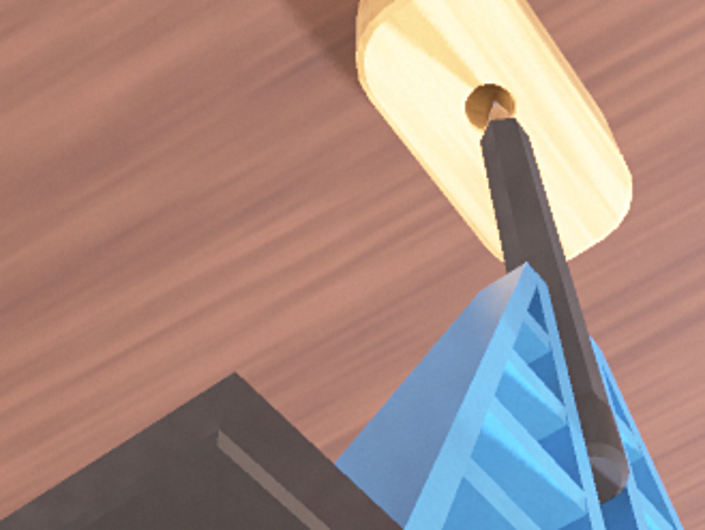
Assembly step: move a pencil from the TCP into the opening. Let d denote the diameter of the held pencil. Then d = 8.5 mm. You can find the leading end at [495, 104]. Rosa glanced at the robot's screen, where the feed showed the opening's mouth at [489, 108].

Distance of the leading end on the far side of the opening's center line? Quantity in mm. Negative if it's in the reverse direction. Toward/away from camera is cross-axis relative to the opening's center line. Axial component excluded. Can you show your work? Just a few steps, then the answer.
Leading end at [495, 104], opening at [489, 108]
Gap along the axis ≈ 0.1 mm
Pushed straight in, it lands at [495, 103]
Its miss has a component of 2.6 px towards the camera
Scale that way ≈ 5.18 px/mm
Offset = 2.6 / 5.18 = 0.5 mm
Answer: -0.5
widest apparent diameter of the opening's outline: 50 px
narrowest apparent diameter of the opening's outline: 46 px
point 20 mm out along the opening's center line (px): [500, 152]
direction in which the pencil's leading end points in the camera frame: [-0.11, -0.48, 0.87]
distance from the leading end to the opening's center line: 1.3 mm
